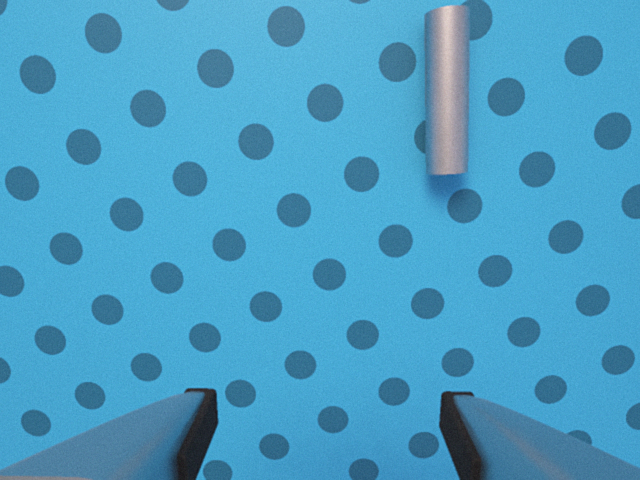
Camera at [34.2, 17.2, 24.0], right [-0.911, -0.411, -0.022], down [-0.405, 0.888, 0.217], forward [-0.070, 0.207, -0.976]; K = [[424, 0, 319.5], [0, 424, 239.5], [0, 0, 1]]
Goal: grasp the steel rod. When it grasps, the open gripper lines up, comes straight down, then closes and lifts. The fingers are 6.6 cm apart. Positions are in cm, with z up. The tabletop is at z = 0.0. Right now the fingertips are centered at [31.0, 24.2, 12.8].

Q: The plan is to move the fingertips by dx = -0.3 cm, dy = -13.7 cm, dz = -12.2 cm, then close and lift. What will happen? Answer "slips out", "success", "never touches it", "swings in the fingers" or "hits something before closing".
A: success

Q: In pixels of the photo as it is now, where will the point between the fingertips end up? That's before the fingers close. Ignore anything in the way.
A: [445, 51]
